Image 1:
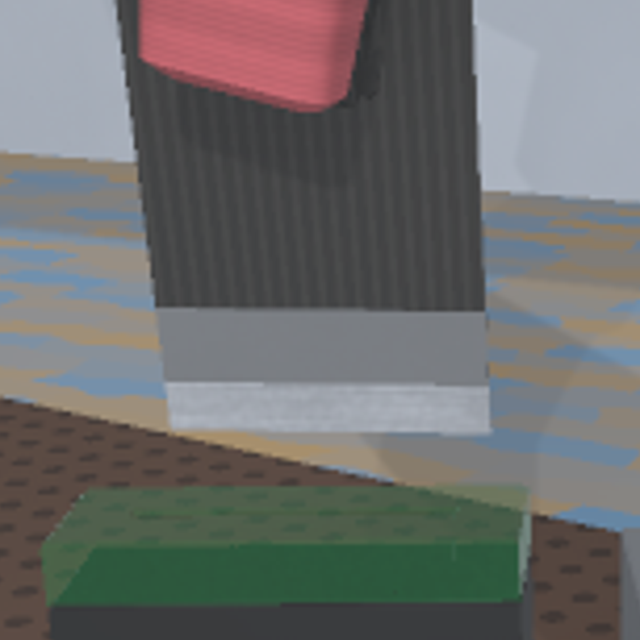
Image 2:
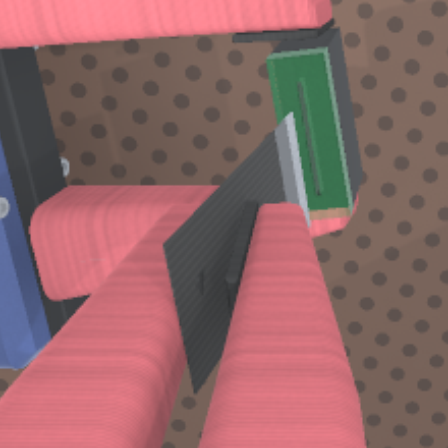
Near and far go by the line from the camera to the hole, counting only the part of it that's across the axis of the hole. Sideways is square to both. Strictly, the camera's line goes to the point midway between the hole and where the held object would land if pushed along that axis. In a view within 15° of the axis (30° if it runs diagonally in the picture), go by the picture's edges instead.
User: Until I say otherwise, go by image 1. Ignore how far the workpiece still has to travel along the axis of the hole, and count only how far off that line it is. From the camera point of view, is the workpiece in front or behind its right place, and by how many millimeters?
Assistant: In front, 2 mm

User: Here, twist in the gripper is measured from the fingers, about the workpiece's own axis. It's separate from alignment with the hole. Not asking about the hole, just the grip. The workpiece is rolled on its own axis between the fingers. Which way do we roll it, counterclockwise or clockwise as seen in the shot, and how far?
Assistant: Clockwise, 6°

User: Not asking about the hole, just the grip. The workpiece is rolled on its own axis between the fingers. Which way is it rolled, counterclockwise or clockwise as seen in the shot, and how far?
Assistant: Counterclockwise, 6°

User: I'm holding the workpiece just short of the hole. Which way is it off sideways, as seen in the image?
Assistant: Right.

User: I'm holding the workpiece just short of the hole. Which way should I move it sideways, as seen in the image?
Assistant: Left.

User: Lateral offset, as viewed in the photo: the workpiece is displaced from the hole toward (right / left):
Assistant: Right

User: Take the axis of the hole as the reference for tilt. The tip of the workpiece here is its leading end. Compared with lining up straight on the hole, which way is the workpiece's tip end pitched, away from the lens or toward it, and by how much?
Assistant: Away from the lens, 8°

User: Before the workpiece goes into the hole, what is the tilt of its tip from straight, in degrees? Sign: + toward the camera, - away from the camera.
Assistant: -8°

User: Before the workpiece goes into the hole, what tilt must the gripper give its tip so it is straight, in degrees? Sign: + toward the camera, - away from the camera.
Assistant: +8°
